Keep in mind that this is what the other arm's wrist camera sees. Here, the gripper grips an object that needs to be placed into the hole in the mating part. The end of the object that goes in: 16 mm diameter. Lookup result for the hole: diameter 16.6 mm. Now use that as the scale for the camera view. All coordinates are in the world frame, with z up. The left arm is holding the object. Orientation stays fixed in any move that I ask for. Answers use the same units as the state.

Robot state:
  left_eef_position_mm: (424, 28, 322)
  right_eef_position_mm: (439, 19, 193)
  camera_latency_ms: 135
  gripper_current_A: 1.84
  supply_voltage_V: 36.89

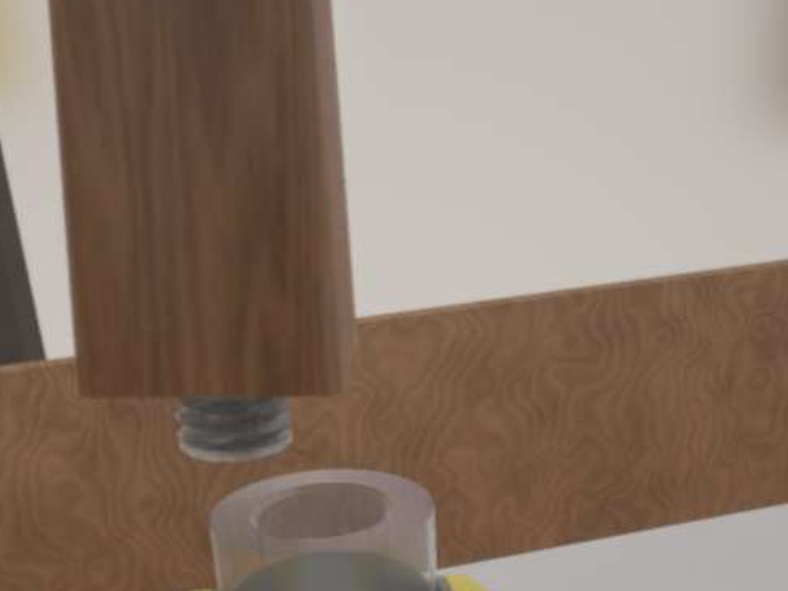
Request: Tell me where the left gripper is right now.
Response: (424, 28, 322)
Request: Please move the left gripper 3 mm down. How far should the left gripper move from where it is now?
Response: (0, 0, -3)
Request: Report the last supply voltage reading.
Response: 36.89 V
